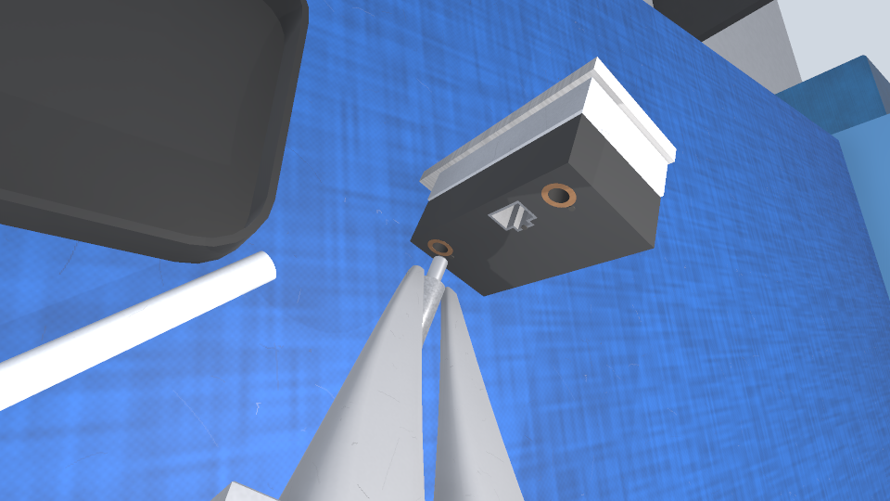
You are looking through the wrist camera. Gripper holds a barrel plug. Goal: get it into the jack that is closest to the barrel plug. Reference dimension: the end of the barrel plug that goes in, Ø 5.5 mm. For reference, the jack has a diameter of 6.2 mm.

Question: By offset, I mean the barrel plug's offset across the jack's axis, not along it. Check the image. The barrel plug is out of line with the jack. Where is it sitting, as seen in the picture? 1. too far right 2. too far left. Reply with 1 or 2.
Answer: 1
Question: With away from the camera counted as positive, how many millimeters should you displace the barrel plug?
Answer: 3.2 mm
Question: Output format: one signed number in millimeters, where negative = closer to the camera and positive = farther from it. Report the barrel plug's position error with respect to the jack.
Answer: -3.2
